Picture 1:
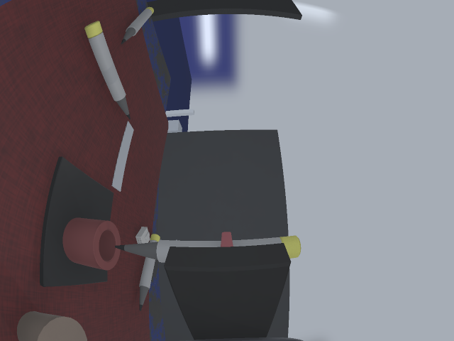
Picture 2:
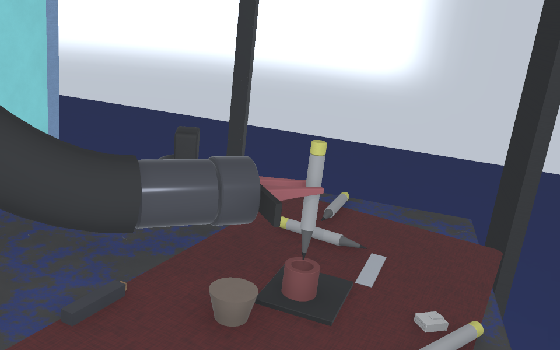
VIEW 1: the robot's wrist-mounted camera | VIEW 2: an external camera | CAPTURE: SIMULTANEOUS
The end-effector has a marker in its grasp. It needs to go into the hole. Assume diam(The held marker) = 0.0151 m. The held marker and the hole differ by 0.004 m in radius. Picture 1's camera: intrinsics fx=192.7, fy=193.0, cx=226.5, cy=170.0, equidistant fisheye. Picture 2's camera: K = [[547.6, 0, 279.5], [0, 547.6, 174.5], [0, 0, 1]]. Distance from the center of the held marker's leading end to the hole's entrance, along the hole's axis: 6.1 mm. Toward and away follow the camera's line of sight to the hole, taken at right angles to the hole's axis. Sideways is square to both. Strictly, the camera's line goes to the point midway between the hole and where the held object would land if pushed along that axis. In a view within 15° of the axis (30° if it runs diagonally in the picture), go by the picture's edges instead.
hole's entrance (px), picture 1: [108, 245]
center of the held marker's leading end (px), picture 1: [115, 246]
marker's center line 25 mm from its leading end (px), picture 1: [146, 250]
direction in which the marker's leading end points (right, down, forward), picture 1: [-1.00, 0.03, -0.01]
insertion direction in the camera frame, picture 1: [-1.00, 0.03, -0.01]
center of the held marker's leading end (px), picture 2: [303, 259]
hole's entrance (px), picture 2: [302, 265]
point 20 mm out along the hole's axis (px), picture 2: [304, 247]
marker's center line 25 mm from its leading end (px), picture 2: [306, 237]
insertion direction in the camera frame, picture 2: [-0.11, 0.95, 0.30]
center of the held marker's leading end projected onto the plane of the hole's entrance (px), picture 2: [302, 265]
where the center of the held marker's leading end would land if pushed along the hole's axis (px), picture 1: [108, 245]
